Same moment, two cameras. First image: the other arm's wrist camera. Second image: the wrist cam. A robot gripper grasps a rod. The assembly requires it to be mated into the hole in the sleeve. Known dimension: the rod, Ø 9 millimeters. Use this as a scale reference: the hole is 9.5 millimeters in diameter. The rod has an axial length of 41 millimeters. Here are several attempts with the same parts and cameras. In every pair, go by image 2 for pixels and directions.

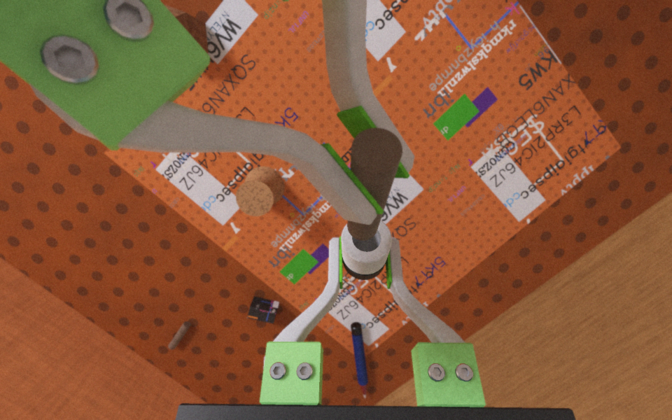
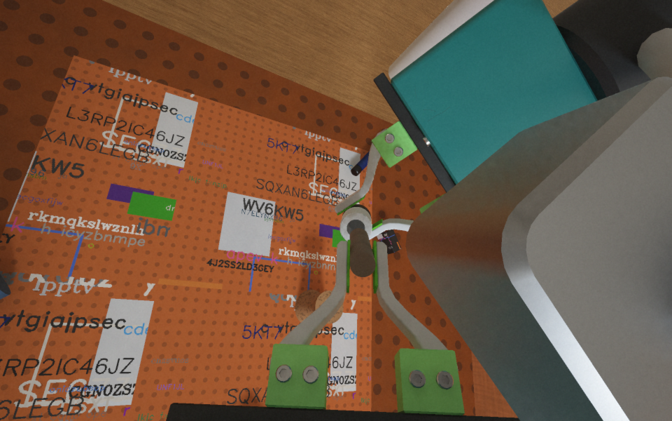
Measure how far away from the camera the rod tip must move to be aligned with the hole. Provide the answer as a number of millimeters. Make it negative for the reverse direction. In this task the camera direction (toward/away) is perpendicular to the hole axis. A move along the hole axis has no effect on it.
-0.9

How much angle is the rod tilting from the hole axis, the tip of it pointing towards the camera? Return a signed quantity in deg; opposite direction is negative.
-4

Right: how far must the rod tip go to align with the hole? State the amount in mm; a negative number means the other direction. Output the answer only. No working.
-1.8

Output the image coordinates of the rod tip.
(358, 237)

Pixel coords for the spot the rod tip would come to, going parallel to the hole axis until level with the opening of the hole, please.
(359, 230)

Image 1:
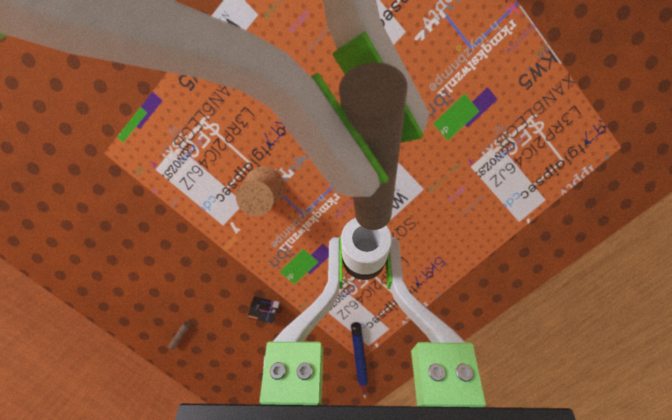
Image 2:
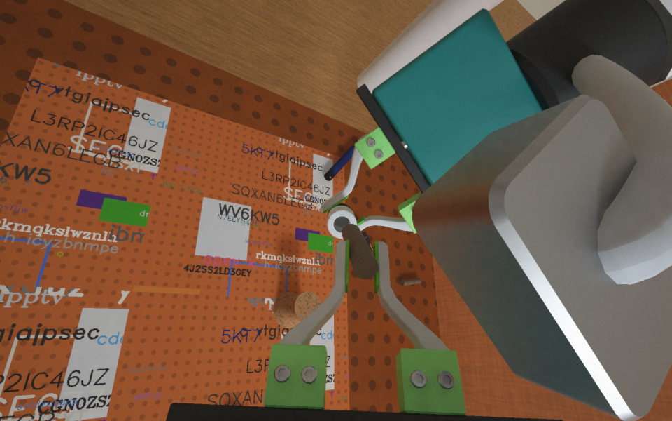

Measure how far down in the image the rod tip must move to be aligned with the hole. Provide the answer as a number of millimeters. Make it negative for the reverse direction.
2.5

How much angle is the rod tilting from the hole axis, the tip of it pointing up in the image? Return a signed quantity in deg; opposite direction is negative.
2

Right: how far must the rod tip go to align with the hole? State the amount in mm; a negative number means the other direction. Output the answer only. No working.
-3.2

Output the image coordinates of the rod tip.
(351, 232)

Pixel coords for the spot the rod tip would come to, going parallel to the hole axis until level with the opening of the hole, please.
(347, 220)

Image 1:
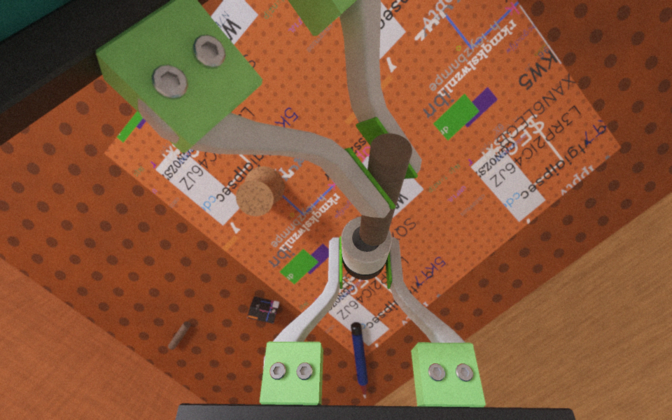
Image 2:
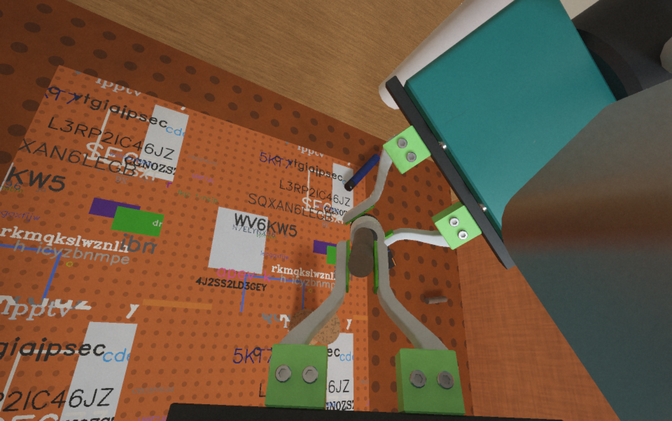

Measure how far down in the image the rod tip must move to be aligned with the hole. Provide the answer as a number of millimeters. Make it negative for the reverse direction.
1.2

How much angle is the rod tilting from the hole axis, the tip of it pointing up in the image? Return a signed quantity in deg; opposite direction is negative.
1

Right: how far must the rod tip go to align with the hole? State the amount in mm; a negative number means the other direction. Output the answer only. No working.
2.1

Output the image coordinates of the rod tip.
(363, 236)

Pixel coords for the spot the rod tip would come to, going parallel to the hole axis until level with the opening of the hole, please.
(363, 235)

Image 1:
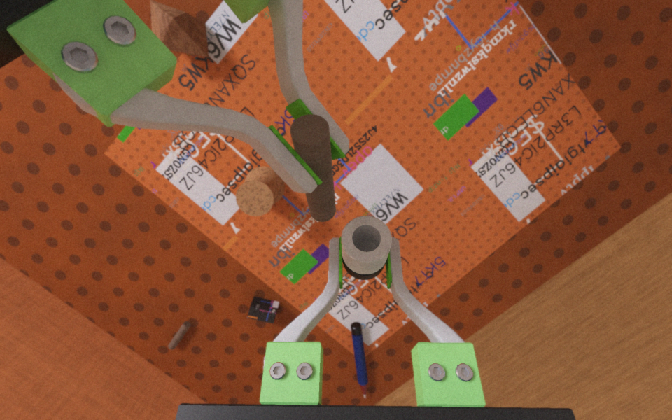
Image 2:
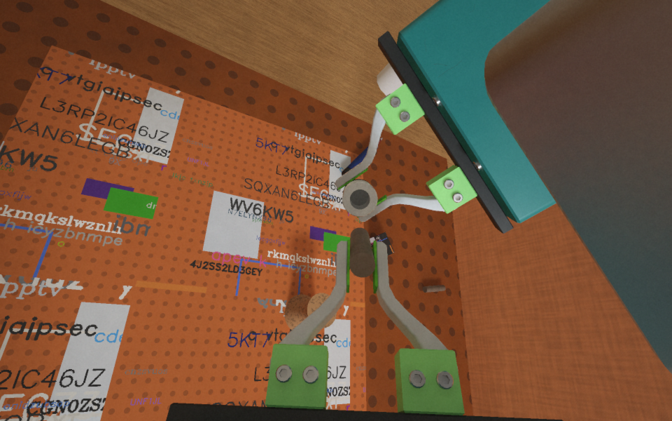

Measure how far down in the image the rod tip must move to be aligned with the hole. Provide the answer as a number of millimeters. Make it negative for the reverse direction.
-17.9

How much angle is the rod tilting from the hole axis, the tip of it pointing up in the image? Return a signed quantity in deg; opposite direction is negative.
1

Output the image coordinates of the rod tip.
(359, 236)

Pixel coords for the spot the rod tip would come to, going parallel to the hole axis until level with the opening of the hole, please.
(359, 236)
